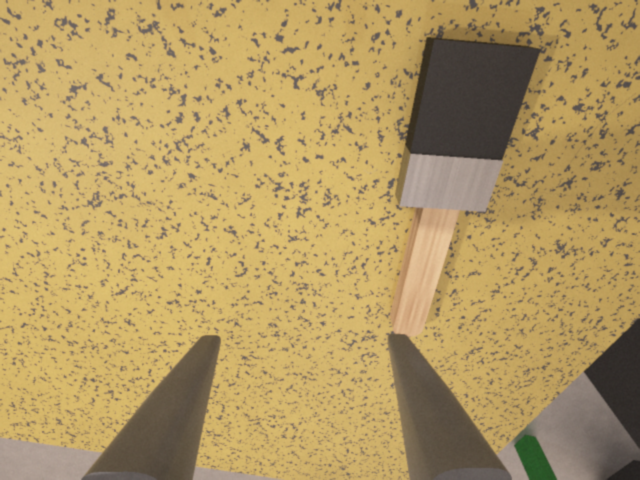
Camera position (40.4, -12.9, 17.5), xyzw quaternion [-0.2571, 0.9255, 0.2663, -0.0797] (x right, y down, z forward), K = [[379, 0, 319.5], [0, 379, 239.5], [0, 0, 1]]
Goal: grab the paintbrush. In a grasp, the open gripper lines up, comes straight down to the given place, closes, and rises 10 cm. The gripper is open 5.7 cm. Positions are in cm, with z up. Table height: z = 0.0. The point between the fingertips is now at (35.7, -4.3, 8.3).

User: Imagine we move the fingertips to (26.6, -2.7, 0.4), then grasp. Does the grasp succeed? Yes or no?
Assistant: Yes

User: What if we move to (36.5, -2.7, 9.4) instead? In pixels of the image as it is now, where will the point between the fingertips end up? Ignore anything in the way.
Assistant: (257, 386)

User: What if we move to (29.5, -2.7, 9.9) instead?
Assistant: (425, 458)

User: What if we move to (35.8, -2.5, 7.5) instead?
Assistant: (278, 349)

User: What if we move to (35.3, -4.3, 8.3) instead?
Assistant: (313, 342)

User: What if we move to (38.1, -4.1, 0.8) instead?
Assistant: (262, 209)

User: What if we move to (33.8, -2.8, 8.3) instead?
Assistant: (327, 381)

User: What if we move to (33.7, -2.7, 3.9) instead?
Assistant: (325, 303)

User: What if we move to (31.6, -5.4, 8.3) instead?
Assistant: (418, 360)
